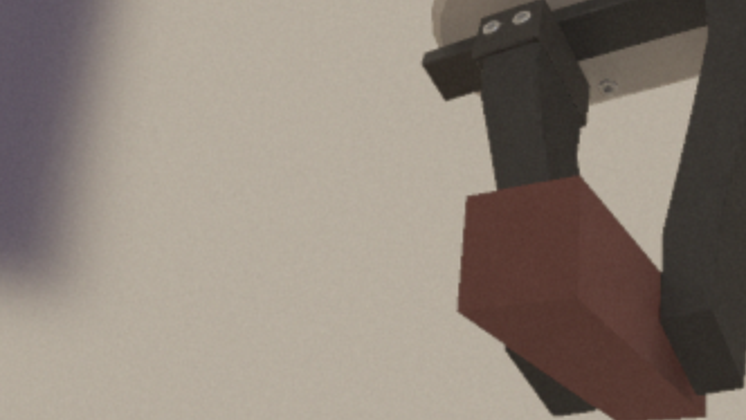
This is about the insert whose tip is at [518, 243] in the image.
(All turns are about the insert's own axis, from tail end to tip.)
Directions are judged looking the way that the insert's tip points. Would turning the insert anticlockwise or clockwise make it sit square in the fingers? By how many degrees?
clockwise, 4°
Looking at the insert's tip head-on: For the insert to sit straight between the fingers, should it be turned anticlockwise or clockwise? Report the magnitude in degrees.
anticlockwise, 4°
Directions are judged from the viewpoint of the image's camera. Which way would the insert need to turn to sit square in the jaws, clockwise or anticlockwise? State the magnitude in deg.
anticlockwise, 4°
